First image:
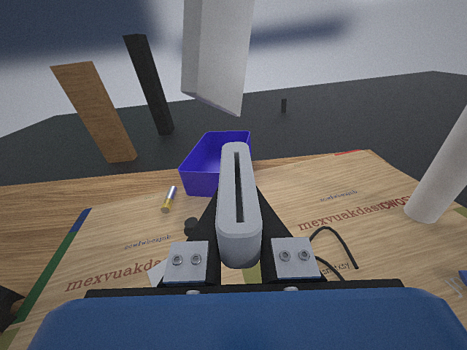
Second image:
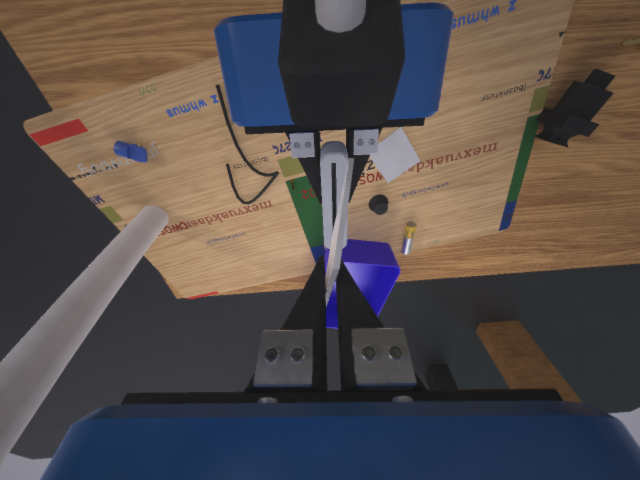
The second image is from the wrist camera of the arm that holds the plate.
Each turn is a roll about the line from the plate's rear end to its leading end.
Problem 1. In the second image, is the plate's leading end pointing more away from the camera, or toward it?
away
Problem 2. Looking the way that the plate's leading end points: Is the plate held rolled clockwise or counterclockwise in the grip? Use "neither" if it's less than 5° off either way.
clockwise
